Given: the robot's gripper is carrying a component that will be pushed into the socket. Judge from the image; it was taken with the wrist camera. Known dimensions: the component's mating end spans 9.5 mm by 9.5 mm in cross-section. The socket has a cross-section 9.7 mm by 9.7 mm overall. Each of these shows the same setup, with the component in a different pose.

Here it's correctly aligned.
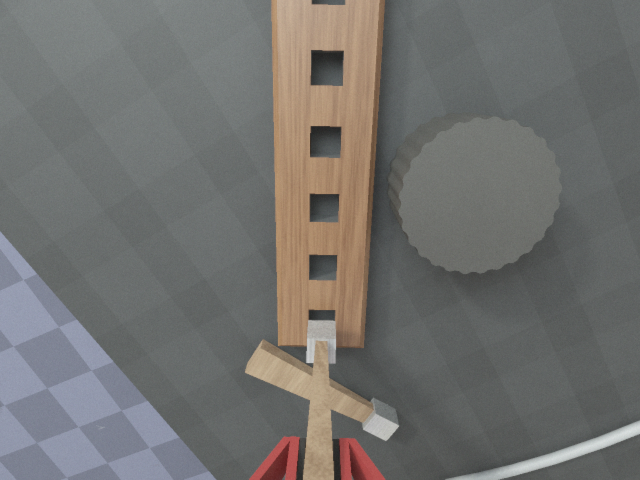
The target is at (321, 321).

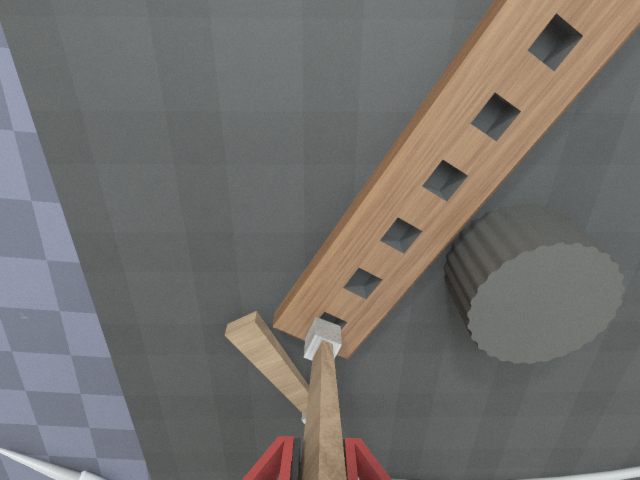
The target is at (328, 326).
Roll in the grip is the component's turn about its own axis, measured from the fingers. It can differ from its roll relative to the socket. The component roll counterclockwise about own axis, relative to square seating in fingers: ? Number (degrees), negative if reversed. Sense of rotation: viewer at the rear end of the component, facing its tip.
-22
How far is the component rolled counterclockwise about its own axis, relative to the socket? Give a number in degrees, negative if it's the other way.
8
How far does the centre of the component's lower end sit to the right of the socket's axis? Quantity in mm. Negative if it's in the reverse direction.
-2.3
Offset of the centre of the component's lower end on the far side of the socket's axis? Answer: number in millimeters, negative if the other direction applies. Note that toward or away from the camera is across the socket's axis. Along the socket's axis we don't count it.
-0.4
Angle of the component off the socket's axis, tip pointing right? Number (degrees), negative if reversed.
1
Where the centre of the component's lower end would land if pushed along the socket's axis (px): (322, 325)

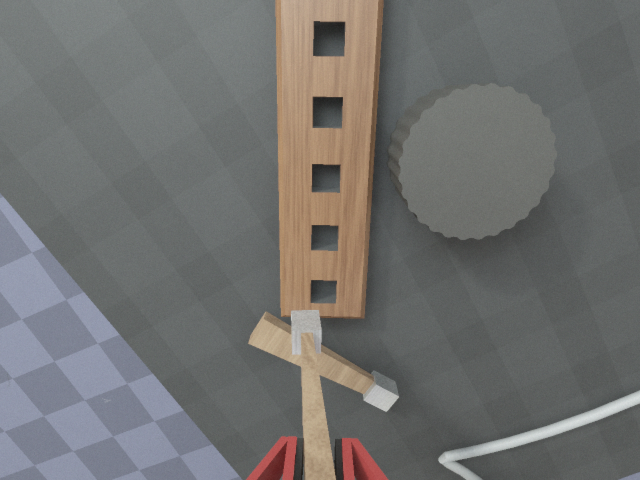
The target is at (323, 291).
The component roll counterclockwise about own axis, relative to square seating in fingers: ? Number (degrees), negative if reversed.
0
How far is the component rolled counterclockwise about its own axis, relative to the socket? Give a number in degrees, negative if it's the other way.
0
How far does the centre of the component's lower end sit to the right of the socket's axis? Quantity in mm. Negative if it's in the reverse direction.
-6.2
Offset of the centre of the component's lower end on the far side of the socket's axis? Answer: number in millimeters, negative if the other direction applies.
4.3
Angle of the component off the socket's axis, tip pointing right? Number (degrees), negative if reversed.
-6
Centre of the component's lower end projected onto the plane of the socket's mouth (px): (306, 301)

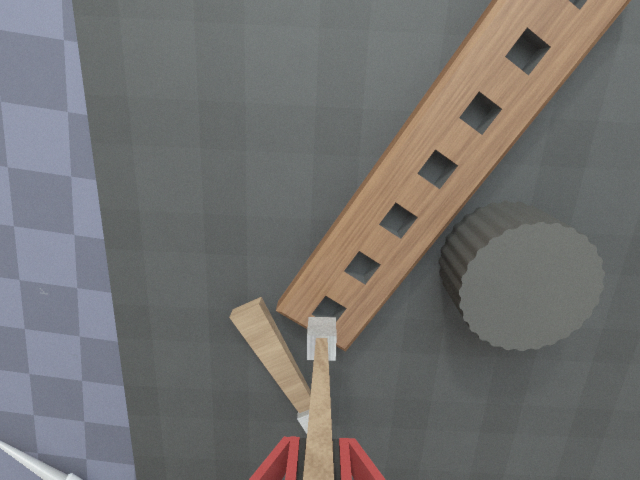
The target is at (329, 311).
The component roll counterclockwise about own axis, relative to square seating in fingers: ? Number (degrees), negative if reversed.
0
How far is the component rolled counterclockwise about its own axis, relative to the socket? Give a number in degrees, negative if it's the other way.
33
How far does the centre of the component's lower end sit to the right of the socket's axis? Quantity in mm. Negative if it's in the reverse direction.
-2.5
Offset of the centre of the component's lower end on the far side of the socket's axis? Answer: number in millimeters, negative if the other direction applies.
-0.2
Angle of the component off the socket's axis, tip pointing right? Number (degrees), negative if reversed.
0
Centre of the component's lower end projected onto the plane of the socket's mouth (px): (322, 310)

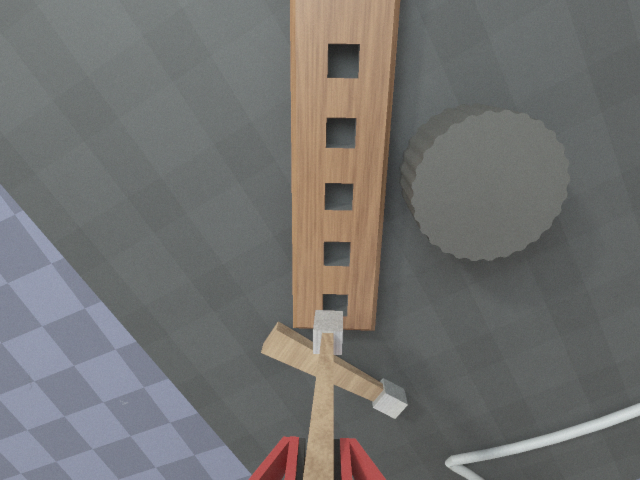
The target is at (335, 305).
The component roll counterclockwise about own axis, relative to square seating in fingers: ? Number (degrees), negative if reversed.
0
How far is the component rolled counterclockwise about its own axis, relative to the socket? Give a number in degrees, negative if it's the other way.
0
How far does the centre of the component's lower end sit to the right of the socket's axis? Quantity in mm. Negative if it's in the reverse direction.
-2.2
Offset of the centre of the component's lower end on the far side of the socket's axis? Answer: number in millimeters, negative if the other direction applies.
-2.7
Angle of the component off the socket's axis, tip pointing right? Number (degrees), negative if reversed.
1
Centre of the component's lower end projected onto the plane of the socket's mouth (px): (329, 299)

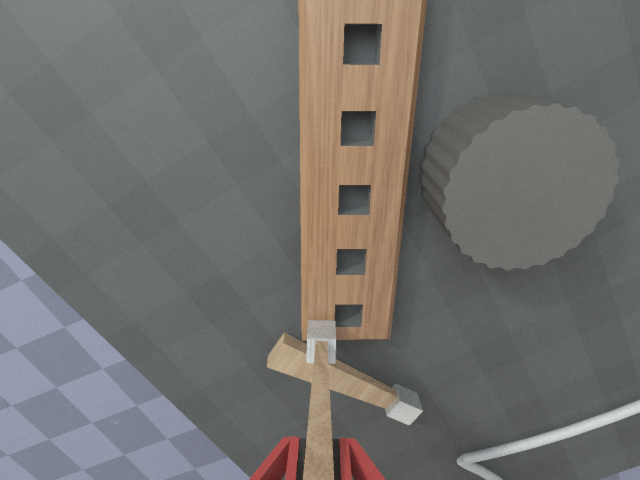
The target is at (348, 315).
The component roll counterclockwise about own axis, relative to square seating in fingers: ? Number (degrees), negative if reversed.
0
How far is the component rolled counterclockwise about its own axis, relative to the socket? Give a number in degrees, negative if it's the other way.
0
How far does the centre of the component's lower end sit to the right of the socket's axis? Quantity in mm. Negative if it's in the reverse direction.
-10.0
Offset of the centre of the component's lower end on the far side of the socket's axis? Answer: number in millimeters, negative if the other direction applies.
4.3
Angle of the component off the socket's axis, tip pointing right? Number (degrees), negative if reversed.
2
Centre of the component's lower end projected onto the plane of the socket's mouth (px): (321, 328)
